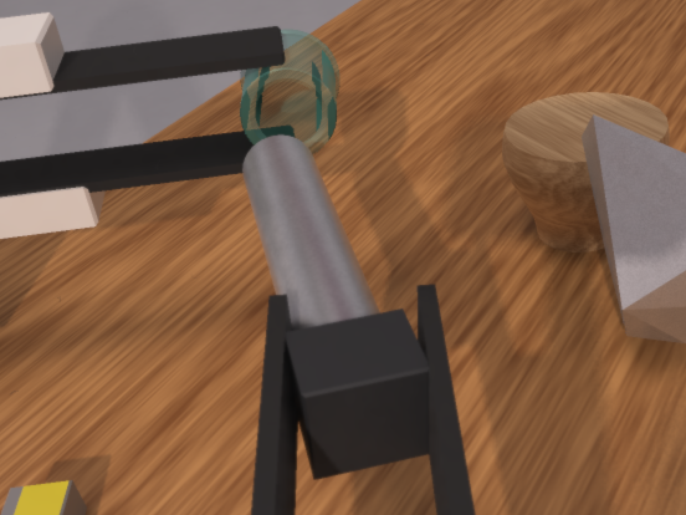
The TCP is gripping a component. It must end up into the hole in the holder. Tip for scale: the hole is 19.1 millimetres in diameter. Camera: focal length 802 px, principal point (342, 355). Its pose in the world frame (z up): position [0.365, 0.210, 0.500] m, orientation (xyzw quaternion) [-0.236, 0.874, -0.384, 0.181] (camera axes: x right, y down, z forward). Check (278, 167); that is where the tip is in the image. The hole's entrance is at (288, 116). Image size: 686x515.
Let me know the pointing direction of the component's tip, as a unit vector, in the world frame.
[0.73, -0.69, 0.05]

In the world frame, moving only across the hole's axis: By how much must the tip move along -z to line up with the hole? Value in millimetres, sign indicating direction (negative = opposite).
0

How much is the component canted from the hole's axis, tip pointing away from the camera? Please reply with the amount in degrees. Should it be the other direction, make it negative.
1

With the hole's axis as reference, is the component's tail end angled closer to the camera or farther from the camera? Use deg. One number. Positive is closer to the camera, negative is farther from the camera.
1

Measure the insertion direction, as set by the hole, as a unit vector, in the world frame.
[0.58, -0.82, 0.02]

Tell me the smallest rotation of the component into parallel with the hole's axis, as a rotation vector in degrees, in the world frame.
[1, 1, -11]

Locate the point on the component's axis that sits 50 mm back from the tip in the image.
(317, 277)

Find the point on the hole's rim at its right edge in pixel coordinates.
(321, 119)

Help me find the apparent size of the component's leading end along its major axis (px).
63 px

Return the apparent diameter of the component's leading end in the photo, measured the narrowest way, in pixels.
57 px

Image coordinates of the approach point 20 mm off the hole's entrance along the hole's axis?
(286, 149)

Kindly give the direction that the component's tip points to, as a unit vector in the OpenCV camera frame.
[-0.22, -0.64, 0.74]

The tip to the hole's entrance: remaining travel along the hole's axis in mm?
30 mm

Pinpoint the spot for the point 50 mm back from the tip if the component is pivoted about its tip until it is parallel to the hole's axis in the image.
(270, 282)

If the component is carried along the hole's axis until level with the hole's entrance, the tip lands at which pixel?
(281, 116)

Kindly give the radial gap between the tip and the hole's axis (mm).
2 mm
